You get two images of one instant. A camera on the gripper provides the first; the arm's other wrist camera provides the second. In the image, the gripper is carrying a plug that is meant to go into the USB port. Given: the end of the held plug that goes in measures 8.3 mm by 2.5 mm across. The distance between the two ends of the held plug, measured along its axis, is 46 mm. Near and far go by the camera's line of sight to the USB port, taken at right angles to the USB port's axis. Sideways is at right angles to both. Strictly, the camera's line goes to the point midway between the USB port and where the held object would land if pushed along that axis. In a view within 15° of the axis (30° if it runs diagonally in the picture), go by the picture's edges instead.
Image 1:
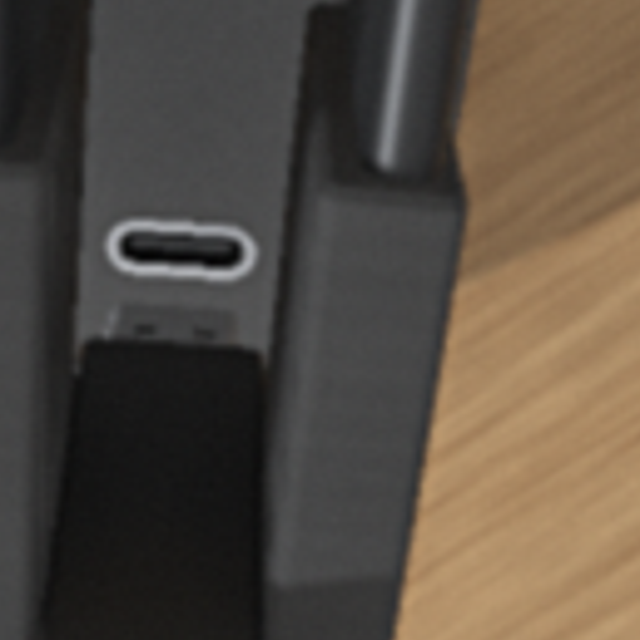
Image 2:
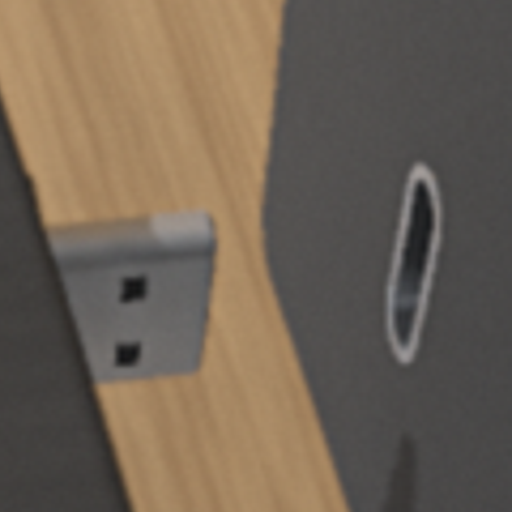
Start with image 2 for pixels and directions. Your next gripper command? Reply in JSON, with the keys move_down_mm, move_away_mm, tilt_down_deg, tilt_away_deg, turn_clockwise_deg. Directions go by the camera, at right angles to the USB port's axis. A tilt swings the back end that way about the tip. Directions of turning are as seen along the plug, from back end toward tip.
{"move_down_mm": 0.0, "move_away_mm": 0.0, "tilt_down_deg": 0, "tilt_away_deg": 0, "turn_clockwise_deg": 0}
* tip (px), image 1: (175, 320)
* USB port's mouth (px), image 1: (181, 249)
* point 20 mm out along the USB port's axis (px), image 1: (168, 415)
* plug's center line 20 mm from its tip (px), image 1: (160, 508)
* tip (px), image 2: (204, 293)
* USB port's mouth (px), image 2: (413, 266)
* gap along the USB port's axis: 9 mm
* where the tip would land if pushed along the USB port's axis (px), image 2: (413, 266)
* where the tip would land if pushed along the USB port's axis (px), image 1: (181, 249)
